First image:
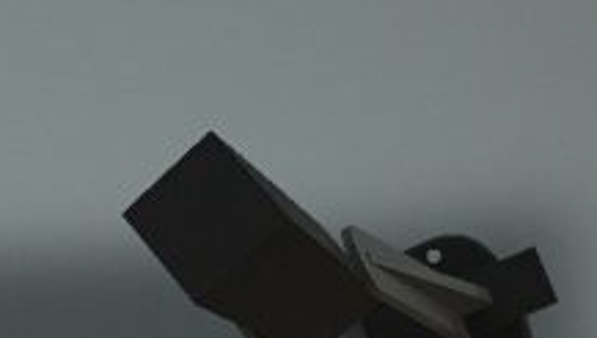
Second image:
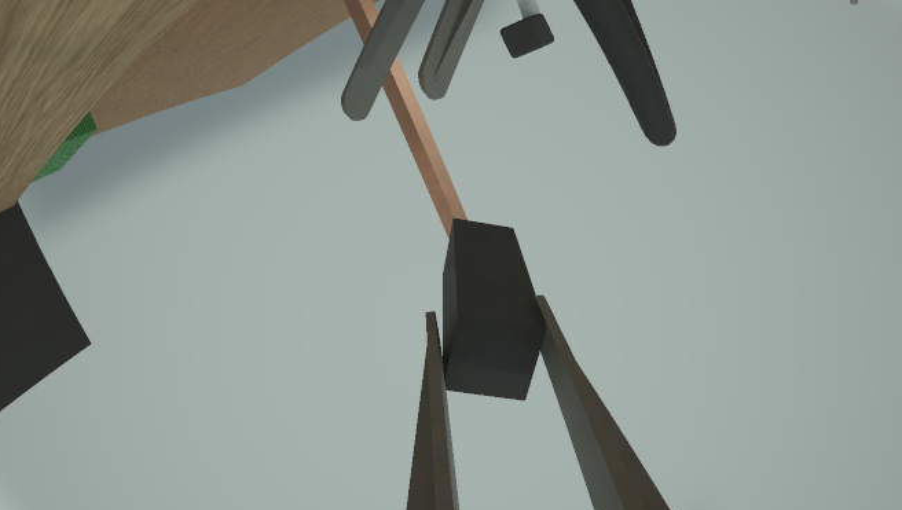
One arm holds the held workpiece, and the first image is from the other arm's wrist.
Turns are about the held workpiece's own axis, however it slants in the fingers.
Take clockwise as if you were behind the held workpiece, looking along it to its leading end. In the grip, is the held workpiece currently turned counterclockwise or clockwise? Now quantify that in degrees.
18° clockwise

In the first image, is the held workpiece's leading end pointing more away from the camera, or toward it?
toward
